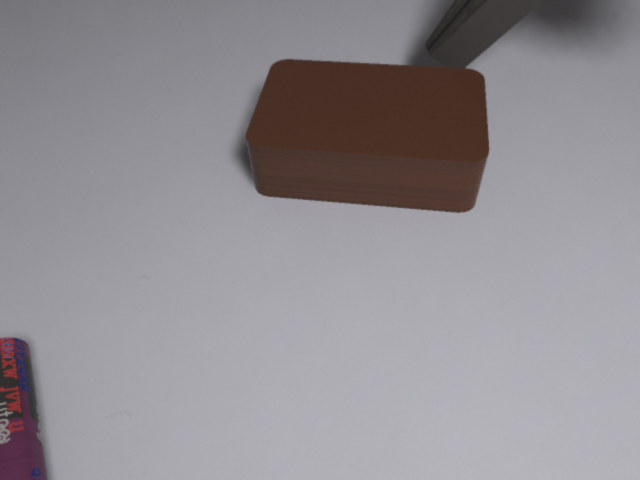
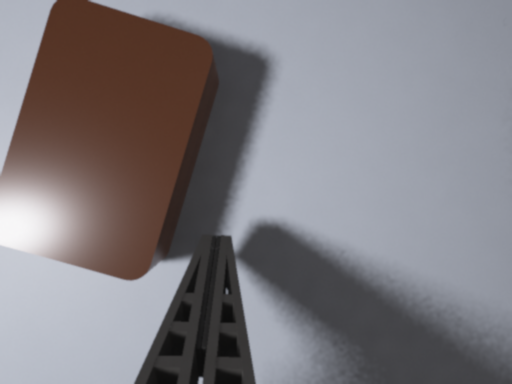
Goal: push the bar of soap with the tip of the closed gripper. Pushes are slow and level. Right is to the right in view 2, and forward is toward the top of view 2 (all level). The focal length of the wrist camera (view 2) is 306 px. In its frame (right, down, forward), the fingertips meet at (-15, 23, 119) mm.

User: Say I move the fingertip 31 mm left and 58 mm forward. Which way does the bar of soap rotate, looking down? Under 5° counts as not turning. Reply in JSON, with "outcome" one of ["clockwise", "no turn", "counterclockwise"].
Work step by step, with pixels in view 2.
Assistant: The push goes from (217, 251) to (136, 100).
In view 2, it goes mostly up.
The center of mass is at (116, 144). Projected to the push's height, it's at (112, 143).
The push's line passes right of the center of mass.
Pushing up, right of the center of mass, turns it counterclockwise.
Answer: {"outcome": "counterclockwise"}

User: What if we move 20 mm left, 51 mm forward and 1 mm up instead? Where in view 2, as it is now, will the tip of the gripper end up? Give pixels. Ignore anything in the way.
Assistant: (164, 118)

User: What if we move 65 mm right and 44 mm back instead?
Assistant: (381, 361)

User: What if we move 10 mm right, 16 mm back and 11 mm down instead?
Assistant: (243, 284)
